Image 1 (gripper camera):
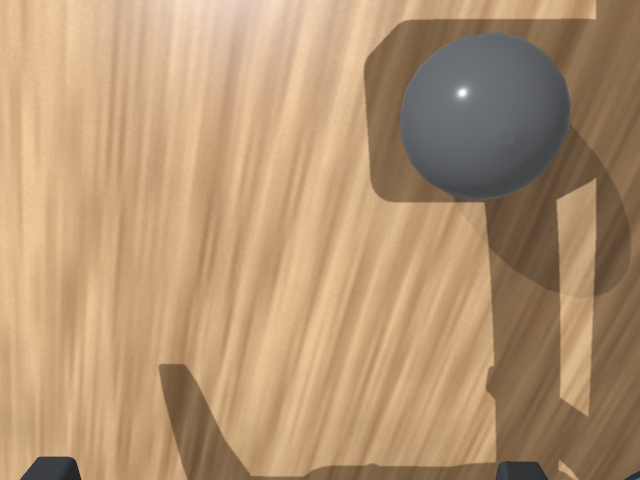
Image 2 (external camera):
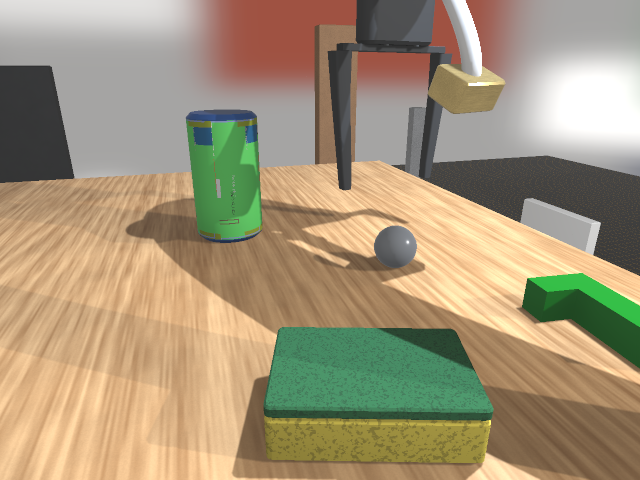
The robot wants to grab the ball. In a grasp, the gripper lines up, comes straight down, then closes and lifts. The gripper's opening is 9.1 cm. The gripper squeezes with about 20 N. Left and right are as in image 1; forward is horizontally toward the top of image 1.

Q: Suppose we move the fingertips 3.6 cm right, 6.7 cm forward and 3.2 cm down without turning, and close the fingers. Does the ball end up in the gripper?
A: Yes
